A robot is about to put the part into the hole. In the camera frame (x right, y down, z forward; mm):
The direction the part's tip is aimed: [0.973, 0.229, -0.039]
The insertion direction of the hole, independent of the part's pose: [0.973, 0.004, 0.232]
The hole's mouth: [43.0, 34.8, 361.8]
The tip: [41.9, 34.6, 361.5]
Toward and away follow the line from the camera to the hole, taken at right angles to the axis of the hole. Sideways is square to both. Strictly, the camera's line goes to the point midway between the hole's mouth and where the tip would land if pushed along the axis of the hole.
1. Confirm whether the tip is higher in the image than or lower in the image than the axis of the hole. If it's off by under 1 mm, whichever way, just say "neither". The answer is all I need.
neither
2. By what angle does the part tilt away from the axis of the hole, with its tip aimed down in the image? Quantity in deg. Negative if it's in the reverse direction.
14
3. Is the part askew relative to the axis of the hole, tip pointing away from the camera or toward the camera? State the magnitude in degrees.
toward, 14 deg
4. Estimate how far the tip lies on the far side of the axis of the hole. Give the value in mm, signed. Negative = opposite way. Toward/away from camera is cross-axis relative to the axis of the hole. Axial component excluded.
-0.1
